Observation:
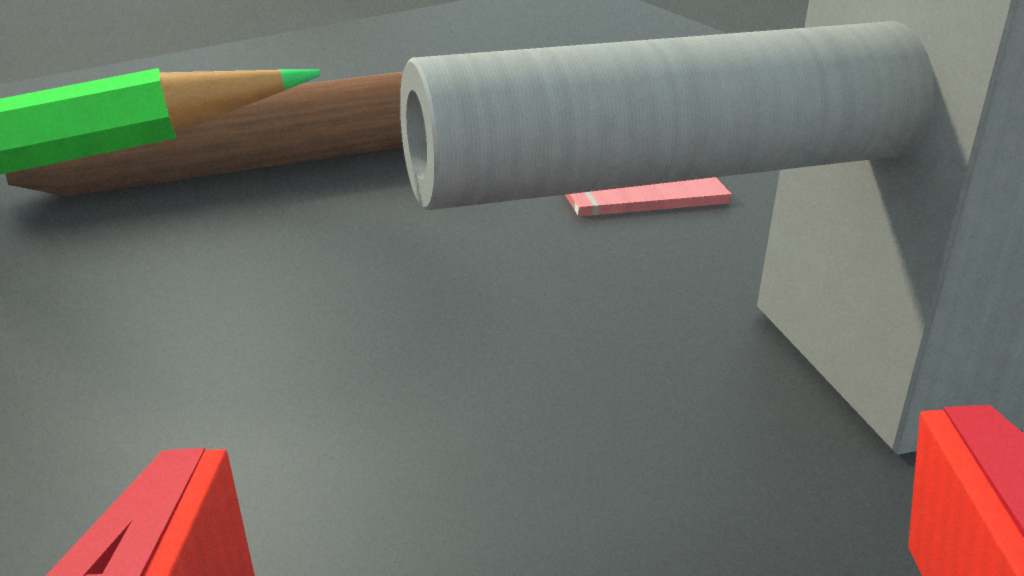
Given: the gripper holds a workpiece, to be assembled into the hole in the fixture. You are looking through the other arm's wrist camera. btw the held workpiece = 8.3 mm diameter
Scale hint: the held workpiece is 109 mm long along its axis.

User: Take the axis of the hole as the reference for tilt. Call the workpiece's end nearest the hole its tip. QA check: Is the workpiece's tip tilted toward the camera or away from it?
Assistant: The tip is tilted 3.5° toward the camera.
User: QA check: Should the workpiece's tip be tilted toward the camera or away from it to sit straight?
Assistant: The tip should be tilted 3.5° away from the camera.
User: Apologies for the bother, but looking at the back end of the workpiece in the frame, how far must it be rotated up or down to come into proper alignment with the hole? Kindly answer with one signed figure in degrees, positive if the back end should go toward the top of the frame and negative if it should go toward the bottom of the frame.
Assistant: +6.7°
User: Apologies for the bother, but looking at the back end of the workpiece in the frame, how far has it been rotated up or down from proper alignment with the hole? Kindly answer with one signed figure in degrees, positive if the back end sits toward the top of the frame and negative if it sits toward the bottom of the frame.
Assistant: -6.7°
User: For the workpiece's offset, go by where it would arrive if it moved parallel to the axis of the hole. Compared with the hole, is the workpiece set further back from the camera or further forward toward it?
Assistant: Further back
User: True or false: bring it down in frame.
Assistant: True
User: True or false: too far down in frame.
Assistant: False
